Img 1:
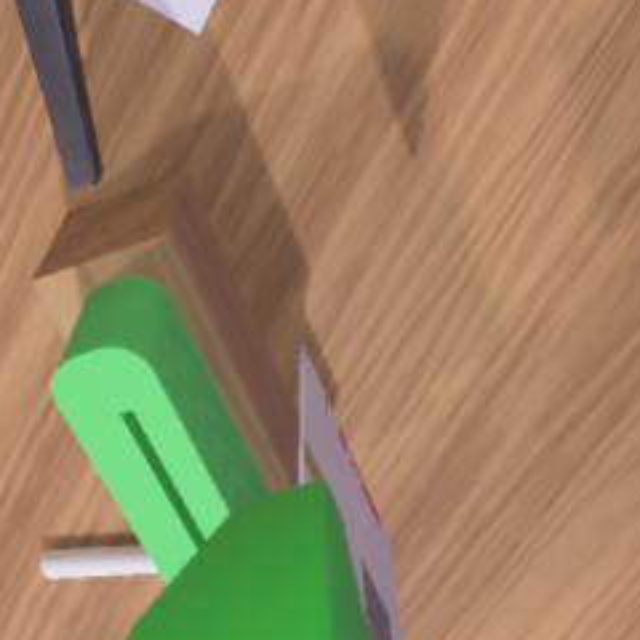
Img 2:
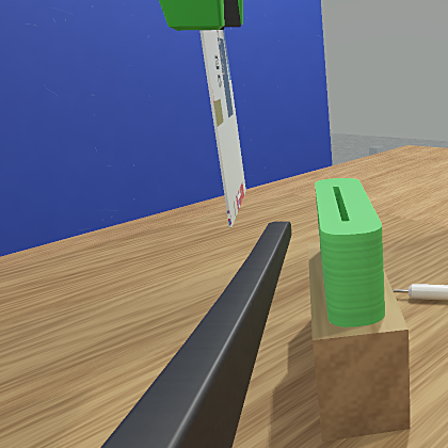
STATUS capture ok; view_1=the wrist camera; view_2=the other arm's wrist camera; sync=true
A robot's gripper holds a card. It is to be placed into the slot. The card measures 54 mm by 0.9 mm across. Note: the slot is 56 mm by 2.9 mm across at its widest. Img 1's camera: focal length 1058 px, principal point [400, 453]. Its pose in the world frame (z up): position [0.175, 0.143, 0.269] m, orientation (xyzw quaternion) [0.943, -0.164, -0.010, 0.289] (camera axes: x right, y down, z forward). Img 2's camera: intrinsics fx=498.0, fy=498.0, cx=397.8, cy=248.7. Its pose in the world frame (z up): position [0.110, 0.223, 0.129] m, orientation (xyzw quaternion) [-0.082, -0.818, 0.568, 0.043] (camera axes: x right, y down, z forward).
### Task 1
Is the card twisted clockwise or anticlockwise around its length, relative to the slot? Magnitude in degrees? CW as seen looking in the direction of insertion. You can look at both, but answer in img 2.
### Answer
0°

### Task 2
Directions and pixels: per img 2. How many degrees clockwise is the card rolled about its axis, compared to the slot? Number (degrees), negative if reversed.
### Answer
0

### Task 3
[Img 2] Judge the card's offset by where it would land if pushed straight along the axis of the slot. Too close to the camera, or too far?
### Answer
Too close.
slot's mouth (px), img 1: [182, 512]
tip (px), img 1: [348, 450]
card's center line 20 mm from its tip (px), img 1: [351, 504]
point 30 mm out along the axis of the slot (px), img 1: [168, 600]
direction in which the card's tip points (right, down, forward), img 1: [-0.08, -0.55, 0.83]
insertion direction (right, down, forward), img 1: [-0.08, -0.55, 0.83]
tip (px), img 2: [238, 207]
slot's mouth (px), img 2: [340, 201]
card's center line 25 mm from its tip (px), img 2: [229, 144]
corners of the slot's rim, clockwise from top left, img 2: [332, 186], [338, 186], [349, 220], [341, 221]
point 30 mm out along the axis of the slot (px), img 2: [335, 128]
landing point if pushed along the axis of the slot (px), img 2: [239, 210]
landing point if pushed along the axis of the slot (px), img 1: [348, 446]

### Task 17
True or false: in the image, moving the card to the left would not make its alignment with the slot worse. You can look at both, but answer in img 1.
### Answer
True
